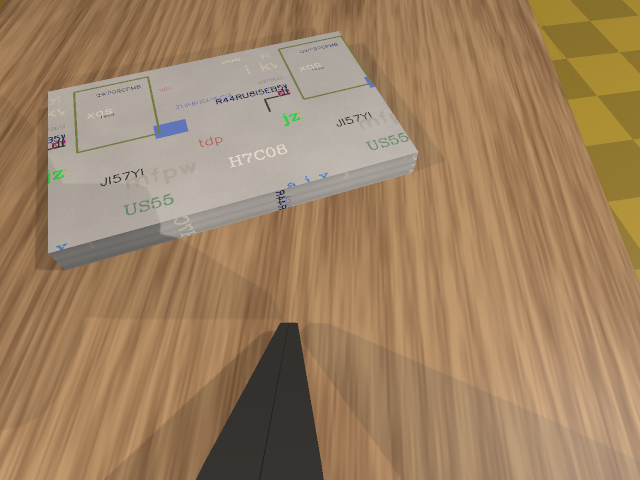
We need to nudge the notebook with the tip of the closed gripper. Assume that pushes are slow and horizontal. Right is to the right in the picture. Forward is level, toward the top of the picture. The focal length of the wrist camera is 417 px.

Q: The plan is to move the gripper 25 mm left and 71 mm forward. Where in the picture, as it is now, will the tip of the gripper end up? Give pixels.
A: (233, 159)

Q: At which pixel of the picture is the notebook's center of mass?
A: (224, 130)

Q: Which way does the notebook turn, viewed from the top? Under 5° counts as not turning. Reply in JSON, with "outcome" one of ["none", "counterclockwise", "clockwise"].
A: {"outcome": "none"}
